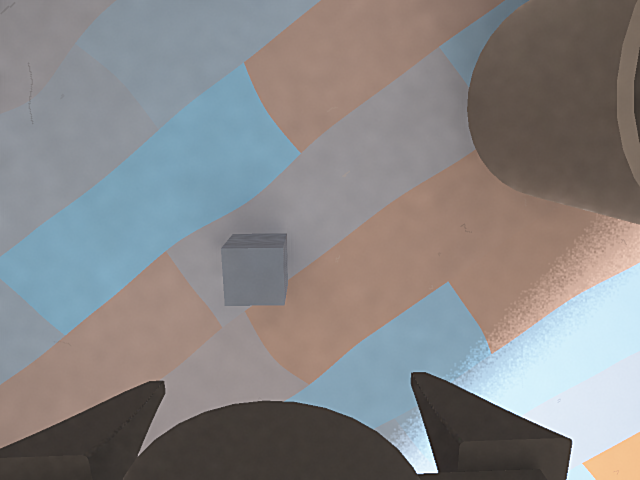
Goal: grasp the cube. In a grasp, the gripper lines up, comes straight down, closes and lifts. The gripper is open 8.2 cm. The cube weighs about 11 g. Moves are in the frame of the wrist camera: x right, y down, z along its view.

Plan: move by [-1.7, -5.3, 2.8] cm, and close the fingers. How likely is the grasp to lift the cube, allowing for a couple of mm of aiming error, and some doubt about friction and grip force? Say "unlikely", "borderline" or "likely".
borderline

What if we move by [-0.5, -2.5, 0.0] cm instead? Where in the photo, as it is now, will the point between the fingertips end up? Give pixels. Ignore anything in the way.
[272, 307]

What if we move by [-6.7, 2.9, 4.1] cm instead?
[142, 415]
